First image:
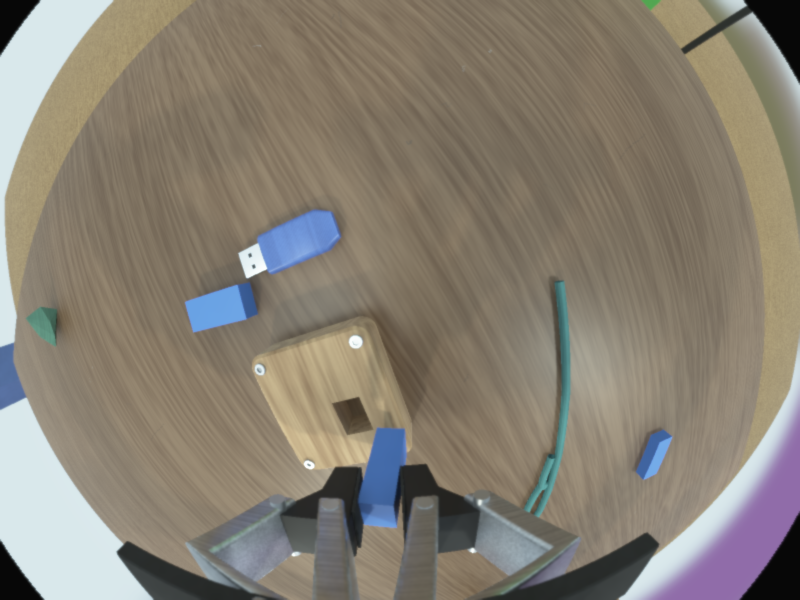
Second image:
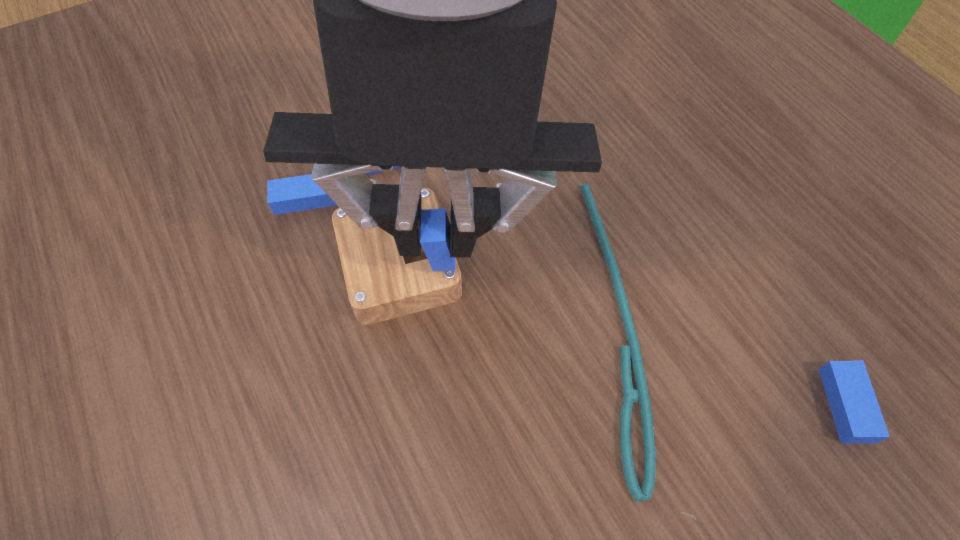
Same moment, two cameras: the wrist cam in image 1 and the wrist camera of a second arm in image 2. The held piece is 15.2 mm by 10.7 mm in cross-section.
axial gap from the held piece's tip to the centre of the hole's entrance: 5.5 mm
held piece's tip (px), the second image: (444, 256)
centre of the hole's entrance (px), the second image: (413, 247)
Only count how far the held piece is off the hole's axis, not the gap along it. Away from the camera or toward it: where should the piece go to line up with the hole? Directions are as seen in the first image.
Toward it
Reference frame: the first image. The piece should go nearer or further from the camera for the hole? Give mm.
Nearer, 4.5 mm.
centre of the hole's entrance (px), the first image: (352, 416)
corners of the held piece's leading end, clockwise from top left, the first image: (376, 427), (405, 428), (406, 454), (380, 453)
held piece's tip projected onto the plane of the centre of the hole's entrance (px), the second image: (445, 262)
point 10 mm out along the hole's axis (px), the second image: (411, 236)
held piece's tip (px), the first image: (392, 441)
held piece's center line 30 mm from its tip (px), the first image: (380, 505)
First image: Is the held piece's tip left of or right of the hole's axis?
right
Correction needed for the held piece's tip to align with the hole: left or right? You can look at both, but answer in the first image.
left
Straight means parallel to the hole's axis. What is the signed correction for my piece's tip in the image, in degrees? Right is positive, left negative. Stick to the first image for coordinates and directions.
-2.7°
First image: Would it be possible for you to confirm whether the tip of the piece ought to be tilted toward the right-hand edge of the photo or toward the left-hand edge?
It ought to be tilted toward the left-hand edge.
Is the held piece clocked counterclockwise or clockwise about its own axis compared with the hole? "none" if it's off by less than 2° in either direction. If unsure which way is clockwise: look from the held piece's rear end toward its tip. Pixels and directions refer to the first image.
clockwise
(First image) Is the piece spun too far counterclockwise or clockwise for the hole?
Clockwise
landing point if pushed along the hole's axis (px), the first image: (392, 433)
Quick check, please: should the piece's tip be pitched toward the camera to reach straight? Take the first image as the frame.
No
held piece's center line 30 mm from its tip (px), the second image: (434, 229)
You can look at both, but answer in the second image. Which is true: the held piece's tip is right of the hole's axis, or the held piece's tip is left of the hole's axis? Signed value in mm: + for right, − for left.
14.2
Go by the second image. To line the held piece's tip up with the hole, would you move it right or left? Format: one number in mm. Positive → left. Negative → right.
14.2
